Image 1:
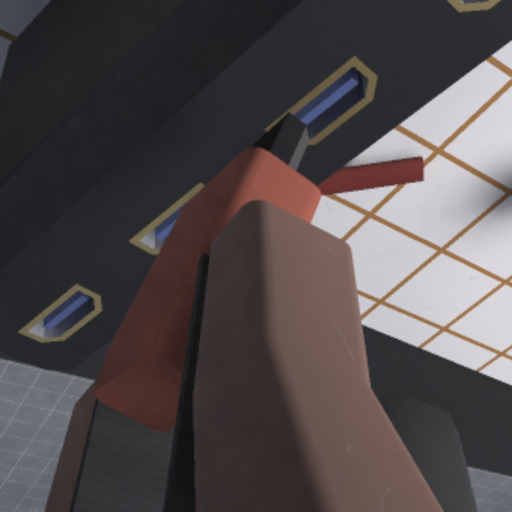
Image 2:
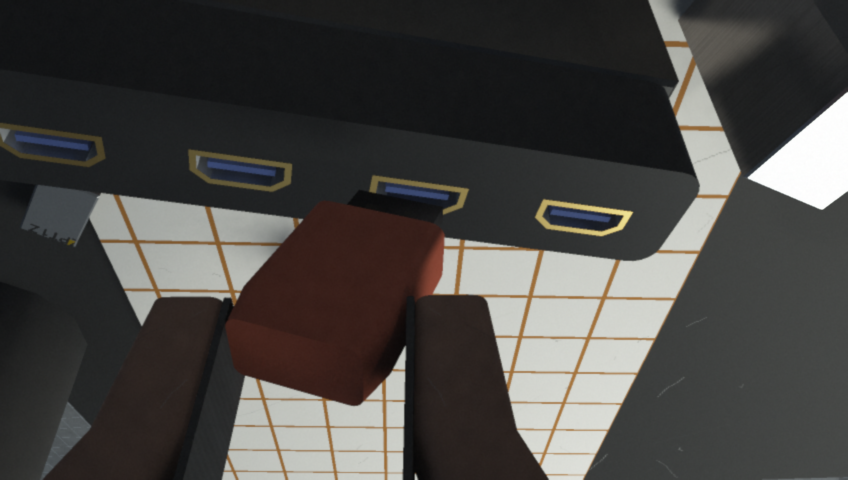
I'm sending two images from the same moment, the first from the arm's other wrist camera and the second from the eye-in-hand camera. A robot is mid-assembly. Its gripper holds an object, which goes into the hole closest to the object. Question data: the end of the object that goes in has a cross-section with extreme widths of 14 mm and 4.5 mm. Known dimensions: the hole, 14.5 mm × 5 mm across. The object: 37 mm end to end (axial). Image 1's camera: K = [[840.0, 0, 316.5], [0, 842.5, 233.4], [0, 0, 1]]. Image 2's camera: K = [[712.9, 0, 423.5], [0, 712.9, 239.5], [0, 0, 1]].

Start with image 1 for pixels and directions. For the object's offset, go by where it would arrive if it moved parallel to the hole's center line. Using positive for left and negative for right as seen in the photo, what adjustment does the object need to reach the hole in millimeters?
-7.3 mm

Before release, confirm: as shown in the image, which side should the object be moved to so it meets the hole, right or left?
Right
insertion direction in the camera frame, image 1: [-0.10, -0.72, 0.68]
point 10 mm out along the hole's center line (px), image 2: [416, 239]

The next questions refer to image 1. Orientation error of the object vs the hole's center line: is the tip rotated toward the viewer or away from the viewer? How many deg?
toward, 4.6°
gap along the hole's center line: 10.1 mm
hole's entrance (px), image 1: [326, 108]
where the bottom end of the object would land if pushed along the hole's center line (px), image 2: [402, 165]
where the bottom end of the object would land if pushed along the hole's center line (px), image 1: [270, 97]
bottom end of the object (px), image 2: [400, 209]
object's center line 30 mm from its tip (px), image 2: [318, 328]

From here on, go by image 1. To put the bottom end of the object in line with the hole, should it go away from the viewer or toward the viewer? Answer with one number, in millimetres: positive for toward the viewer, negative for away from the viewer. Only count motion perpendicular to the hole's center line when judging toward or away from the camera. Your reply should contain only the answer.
-3.0

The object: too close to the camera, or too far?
Too close

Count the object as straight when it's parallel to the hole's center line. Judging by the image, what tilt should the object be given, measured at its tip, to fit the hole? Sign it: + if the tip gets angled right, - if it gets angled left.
-23.8°

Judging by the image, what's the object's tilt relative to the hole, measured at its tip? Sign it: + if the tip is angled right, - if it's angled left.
23.8°
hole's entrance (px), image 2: [417, 196]
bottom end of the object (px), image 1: [275, 146]

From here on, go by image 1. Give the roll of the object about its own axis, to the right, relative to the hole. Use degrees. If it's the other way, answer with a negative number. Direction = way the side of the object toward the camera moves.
-11.8

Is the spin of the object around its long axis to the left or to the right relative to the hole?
left
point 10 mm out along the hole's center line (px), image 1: [334, 156]
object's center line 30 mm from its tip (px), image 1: [181, 344]

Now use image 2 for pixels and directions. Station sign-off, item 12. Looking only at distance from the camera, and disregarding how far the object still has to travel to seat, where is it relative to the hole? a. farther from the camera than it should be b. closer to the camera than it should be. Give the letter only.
b

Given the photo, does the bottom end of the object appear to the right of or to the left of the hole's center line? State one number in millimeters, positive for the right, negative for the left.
-2.7

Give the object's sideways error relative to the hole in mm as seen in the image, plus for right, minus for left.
-2.7 mm
